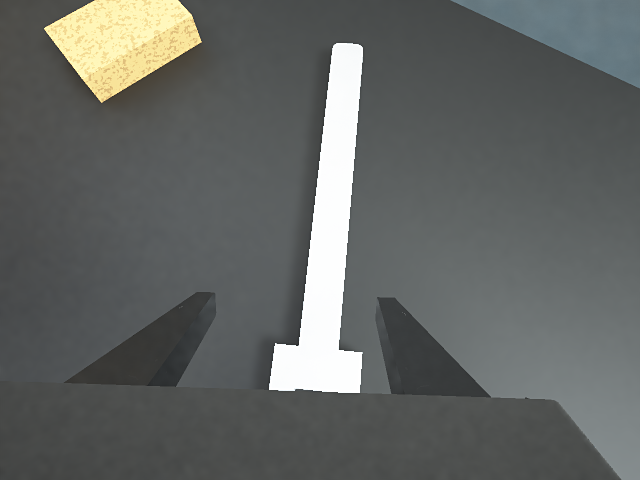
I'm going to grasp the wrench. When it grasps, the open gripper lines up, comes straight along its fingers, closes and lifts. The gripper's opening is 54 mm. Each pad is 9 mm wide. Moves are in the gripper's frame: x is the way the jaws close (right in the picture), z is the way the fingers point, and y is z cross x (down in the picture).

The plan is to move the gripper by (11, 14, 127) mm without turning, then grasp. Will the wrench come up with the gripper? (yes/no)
yes

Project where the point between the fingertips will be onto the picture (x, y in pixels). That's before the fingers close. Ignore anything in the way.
(327, 240)

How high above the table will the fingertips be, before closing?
7 mm

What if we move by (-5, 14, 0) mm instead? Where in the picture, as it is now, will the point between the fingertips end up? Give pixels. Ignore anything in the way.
(281, 342)

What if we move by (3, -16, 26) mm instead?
(308, 238)

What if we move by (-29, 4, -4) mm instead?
(208, 320)

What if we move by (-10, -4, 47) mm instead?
(280, 250)

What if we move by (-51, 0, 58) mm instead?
(198, 249)

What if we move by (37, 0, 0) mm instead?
(407, 308)

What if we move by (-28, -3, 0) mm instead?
(212, 293)

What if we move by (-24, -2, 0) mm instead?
(225, 298)
